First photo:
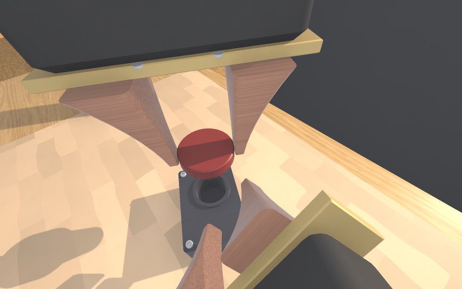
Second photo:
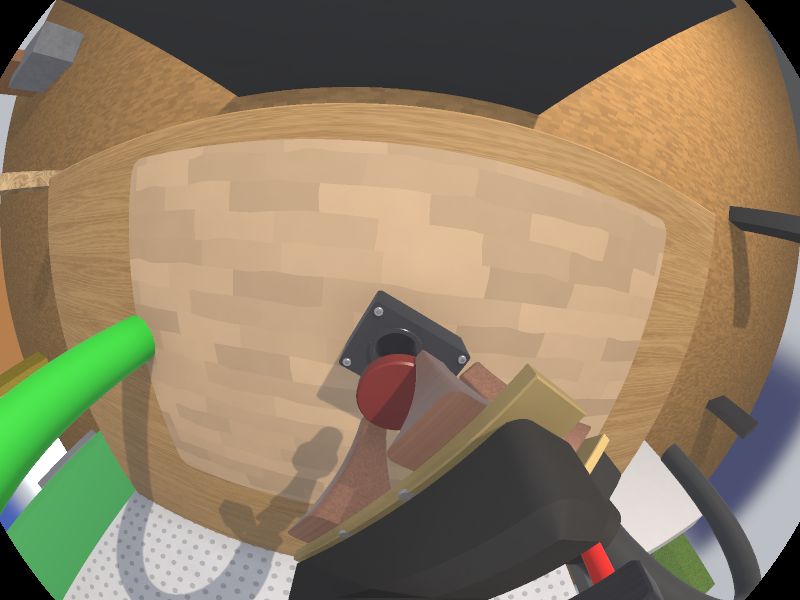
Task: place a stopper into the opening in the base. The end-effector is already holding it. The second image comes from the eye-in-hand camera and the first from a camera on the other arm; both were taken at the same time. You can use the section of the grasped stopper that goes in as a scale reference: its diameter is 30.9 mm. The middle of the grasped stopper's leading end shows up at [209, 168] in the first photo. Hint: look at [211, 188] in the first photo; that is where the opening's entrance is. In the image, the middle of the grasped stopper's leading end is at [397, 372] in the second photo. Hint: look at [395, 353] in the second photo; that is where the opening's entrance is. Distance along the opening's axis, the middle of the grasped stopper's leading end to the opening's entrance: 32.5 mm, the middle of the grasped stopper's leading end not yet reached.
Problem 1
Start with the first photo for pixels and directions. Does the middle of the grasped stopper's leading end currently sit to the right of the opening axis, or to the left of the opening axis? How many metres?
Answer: right, 0.004 m
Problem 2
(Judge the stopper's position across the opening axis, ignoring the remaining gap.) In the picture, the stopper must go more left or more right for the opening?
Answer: More left
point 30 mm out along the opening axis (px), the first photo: [206, 171]
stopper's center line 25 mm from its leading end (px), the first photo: [206, 150]
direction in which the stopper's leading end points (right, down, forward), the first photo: [0.03, 0.66, 0.75]
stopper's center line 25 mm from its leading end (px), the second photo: [398, 396]
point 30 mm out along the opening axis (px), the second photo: [395, 375]
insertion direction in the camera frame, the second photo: [0.00, -0.28, 0.96]
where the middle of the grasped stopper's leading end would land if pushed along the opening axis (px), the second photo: [398, 349]
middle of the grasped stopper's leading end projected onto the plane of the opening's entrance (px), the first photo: [214, 186]
